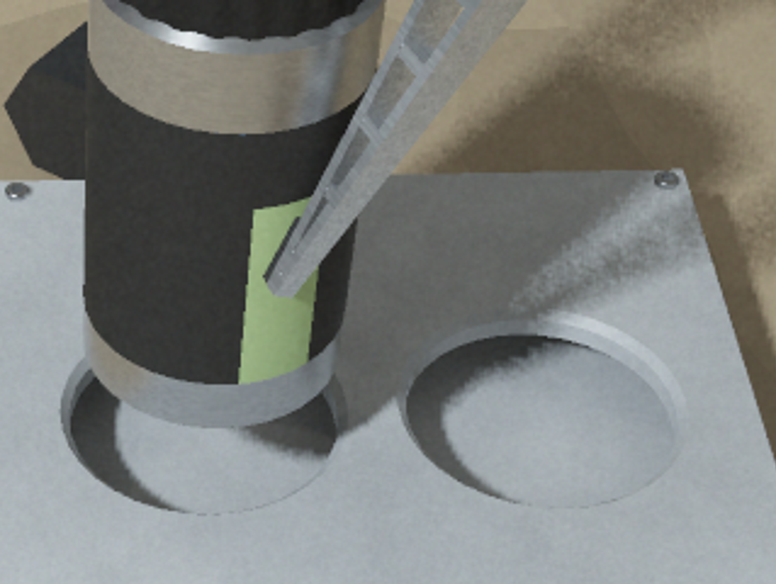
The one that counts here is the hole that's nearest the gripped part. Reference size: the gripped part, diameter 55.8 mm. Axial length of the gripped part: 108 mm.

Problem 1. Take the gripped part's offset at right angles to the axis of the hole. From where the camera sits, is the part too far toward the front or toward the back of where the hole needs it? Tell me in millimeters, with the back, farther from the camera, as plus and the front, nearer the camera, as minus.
-2 mm

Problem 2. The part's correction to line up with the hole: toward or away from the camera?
Away

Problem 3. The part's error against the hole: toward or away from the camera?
Toward

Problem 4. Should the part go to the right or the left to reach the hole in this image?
The left
